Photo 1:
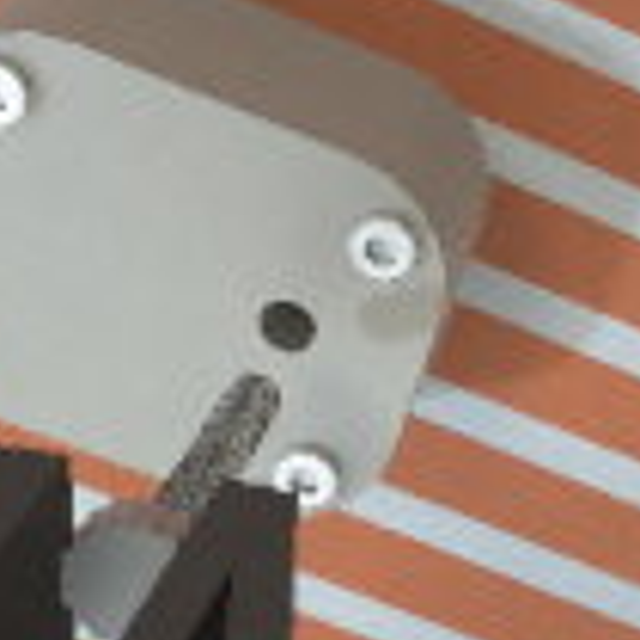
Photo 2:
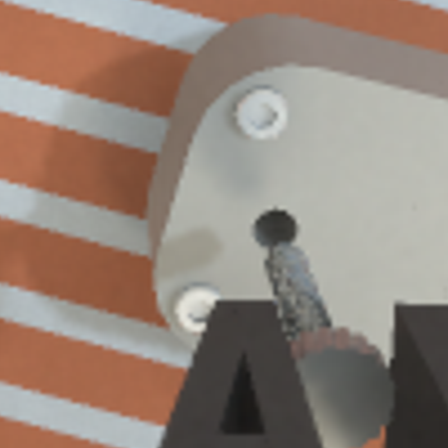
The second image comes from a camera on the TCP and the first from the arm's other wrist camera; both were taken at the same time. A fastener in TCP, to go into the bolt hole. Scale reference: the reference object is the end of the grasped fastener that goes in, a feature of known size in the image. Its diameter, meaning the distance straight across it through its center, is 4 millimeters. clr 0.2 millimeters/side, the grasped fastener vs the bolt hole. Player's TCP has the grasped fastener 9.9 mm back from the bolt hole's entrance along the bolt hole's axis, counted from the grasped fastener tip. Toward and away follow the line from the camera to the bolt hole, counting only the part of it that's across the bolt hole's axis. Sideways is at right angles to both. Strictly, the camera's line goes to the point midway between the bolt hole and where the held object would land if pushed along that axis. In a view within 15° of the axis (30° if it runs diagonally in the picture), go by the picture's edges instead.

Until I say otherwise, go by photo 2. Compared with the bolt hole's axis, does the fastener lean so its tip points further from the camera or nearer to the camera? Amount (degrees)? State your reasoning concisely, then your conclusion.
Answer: If it were straight, the fastener would be seen about 23° from end-on
It's seen about 25° from end-on
Its back end leans 25 - 23 = 2° further from the camera, so its tip points nearer to the camera
Final answer: Nearer, 2 degrees
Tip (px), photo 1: (255, 395)
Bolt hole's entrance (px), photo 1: (287, 326)
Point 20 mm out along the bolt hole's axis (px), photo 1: (217, 453)
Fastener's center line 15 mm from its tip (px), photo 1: (193, 494)
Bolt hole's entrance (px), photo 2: (275, 230)
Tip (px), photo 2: (285, 261)
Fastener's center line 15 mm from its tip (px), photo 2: (310, 331)
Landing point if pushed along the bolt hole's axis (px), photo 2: (274, 223)
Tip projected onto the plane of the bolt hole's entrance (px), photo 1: (288, 335)
